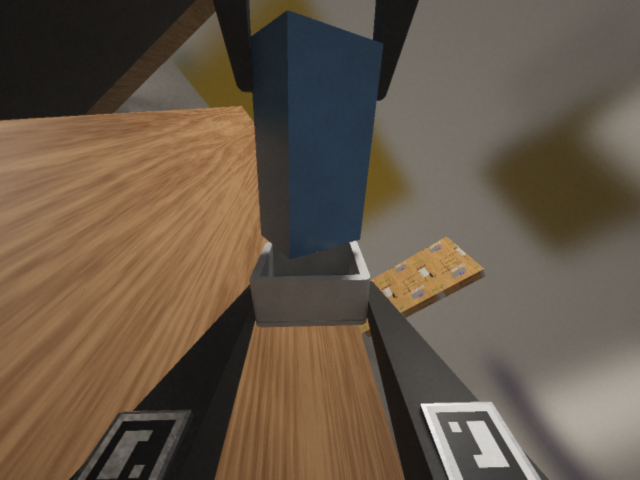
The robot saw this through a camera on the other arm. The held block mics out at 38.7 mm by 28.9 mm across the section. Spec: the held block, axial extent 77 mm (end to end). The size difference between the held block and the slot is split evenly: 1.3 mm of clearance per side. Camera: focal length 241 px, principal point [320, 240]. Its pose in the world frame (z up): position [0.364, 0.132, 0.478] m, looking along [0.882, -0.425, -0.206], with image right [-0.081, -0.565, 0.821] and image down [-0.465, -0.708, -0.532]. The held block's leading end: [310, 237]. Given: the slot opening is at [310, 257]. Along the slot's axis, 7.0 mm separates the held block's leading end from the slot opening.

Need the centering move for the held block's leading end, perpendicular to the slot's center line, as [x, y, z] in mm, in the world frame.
[-7.9, 0.8, -0.1]

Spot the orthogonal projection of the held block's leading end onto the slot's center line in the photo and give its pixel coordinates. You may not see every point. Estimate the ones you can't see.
[310, 244]

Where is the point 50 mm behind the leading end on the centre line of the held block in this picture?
[313, 123]

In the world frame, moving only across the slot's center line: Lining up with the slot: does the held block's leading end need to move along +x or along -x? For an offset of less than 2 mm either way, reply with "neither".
-x

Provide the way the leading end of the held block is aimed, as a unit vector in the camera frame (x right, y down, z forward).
[-0.04, 0.91, 0.41]

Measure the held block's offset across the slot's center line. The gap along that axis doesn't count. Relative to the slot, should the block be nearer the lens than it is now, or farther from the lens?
Nearer

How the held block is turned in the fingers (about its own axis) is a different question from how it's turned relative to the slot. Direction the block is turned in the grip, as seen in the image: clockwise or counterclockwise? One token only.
counterclockwise

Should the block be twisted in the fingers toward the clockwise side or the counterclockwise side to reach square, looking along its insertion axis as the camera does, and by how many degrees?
the clockwise side, 27.3 degrees

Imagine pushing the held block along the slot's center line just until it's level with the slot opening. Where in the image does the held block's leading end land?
[310, 250]

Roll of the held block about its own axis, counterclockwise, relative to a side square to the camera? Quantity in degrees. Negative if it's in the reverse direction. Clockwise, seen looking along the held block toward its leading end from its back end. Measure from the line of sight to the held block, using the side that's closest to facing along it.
33.9

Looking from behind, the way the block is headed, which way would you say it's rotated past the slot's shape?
Counterclockwise.

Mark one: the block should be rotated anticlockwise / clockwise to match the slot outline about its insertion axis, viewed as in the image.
clockwise

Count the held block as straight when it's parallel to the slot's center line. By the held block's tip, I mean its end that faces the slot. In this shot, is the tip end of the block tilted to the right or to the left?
It's tilted to the left.

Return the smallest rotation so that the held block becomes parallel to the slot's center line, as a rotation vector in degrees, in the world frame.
[-3, 1, 0]
